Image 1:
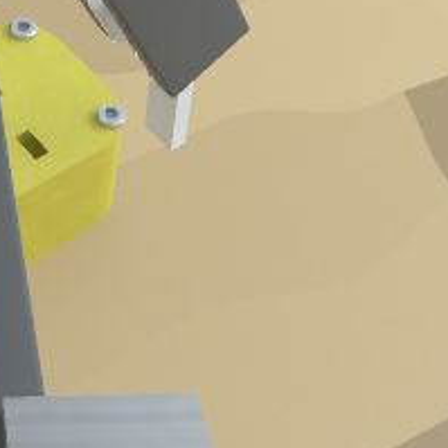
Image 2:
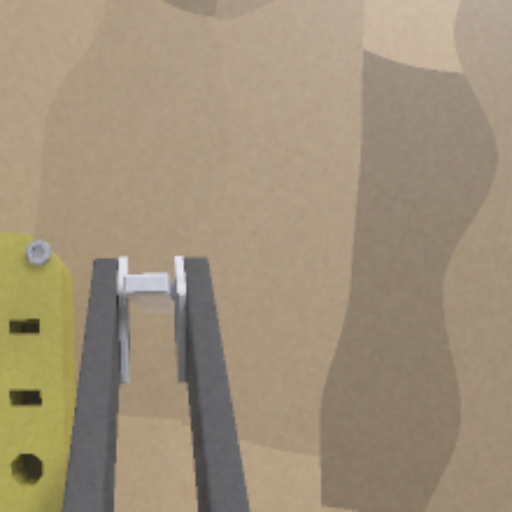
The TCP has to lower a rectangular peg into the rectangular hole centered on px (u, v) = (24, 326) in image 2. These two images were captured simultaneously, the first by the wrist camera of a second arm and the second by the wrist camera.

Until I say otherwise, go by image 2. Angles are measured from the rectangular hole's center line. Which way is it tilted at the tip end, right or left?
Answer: right
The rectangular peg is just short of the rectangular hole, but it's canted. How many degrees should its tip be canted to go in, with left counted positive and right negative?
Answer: +2°
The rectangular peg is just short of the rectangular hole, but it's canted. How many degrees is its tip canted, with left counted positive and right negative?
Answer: -2°
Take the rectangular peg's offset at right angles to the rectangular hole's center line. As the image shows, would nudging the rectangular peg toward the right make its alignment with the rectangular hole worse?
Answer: Yes
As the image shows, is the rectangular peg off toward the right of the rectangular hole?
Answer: Yes
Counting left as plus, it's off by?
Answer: -36 mm
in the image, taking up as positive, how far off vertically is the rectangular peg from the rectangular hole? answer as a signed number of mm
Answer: +3 mm
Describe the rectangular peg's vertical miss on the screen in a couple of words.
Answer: Too far up
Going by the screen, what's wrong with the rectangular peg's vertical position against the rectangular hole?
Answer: It's high
